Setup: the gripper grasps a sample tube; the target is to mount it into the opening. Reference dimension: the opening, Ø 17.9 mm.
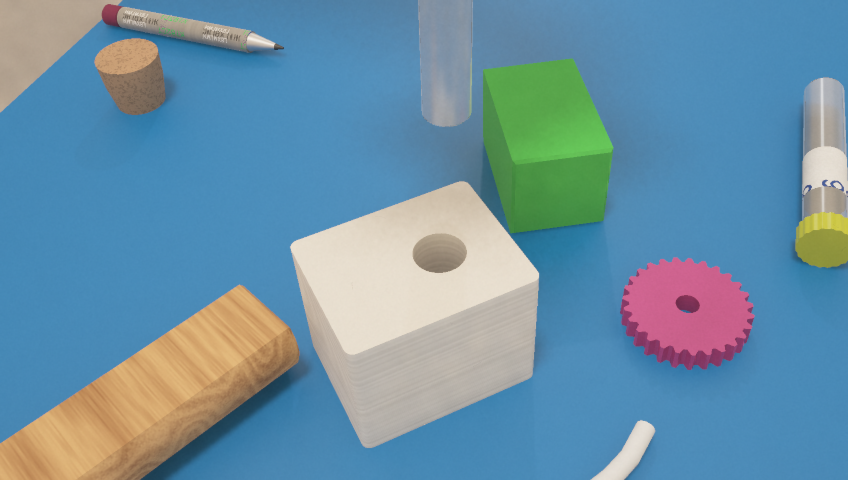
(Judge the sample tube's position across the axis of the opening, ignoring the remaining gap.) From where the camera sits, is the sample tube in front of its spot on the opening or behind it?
behind
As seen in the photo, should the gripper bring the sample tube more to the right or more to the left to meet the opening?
It should bring it more to the left.
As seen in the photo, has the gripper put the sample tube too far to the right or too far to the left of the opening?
It has put it too far to the right.
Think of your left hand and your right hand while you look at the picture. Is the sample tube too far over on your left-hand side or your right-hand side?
It's too far over on the right-hand side.
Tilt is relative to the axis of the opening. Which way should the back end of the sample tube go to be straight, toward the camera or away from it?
Toward the camera, by 3°.
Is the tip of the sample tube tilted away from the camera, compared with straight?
No
